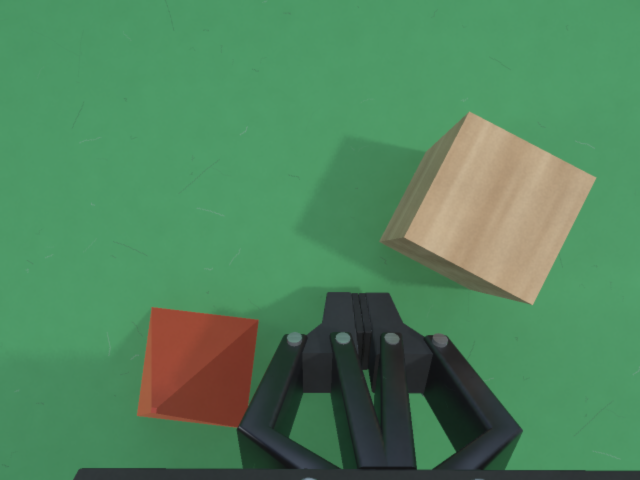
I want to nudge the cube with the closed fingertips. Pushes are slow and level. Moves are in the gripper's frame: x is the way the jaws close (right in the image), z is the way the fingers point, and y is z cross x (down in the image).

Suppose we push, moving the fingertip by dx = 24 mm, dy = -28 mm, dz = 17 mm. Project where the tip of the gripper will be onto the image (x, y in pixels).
[416, 227]

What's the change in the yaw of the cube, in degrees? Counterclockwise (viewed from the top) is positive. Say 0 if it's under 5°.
-11

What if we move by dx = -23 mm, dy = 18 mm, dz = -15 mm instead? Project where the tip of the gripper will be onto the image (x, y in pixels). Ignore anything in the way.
[297, 373]

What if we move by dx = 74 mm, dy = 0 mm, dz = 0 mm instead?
[542, 312]
